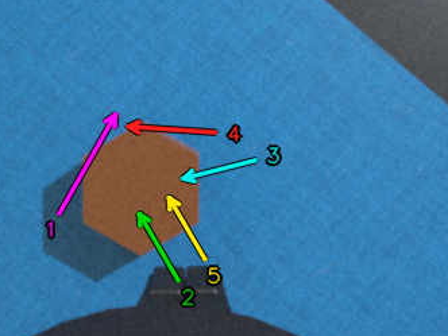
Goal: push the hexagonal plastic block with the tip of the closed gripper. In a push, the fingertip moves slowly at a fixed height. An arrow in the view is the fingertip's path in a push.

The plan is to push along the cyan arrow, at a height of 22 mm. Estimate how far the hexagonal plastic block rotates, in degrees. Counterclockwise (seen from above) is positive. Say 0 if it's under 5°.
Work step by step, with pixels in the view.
The push goes from (255, 160) to (183, 178).
In the view, it goes mostly left.
The center of mass is at (143, 185).
The push's line passes through the center of mass.
Pushing left, through the center of mass, slides it with almost no turn.
Answer: 0
